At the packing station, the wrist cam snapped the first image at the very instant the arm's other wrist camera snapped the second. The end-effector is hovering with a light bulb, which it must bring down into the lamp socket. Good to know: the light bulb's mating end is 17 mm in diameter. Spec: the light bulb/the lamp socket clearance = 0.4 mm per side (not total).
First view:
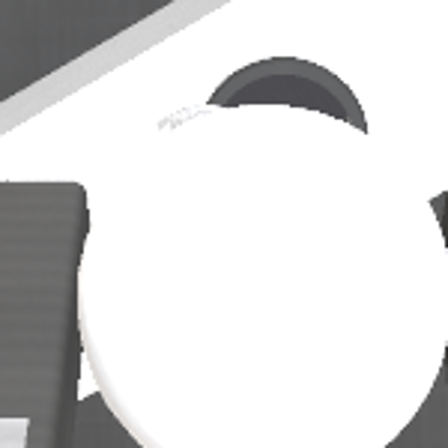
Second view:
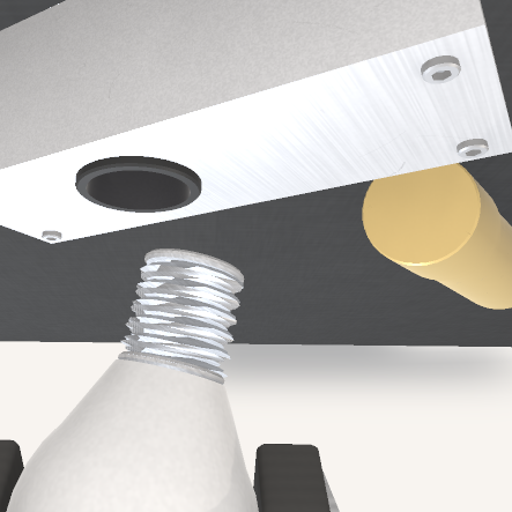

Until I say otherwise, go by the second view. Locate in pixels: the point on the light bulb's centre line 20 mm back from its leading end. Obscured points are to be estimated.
(165,395)

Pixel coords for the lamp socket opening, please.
(138,191)

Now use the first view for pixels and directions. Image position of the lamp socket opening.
(283,144)

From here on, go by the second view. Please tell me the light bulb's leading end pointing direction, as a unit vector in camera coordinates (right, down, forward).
[0.22, -0.88, 0.41]

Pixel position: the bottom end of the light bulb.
(194,265)

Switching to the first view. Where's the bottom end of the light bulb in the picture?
(199,173)

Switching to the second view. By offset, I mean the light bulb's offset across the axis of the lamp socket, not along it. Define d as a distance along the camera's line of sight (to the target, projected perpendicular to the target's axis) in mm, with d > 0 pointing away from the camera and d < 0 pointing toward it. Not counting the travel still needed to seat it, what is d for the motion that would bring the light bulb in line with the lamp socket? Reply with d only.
0.6

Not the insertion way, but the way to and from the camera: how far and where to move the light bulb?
0.6 mm farther from the camera

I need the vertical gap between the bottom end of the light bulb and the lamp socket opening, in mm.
12.8

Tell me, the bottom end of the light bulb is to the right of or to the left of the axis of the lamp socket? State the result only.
right

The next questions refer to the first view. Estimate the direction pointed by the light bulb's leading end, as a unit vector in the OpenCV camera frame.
[-0.22, -0.12, 0.97]

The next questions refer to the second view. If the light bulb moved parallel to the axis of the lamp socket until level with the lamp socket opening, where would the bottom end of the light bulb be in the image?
(195,192)

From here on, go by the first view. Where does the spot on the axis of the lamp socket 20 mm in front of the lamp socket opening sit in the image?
(284,192)

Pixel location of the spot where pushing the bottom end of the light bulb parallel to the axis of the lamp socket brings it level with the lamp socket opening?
(204,143)
